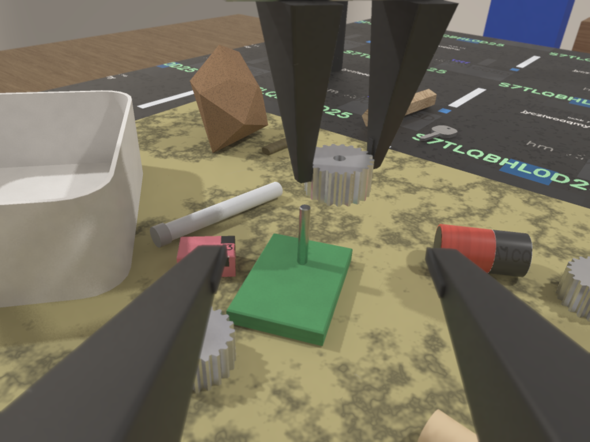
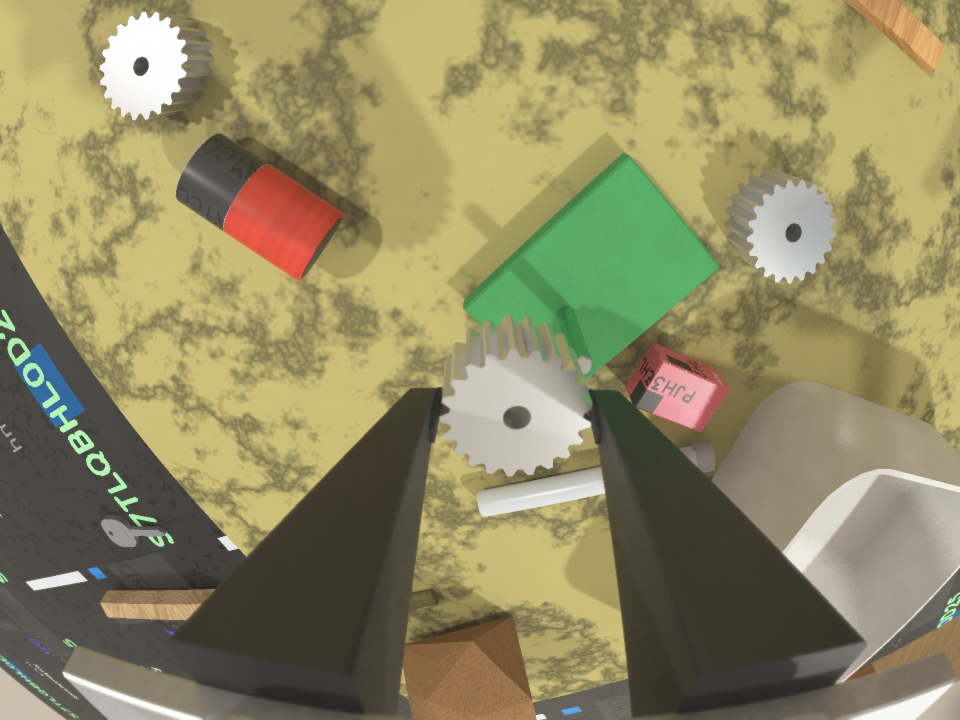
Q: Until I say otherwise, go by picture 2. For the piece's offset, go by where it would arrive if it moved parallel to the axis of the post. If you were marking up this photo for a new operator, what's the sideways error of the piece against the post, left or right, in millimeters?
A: Left, 19 mm
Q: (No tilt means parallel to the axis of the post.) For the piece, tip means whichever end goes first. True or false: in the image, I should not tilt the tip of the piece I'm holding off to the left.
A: True
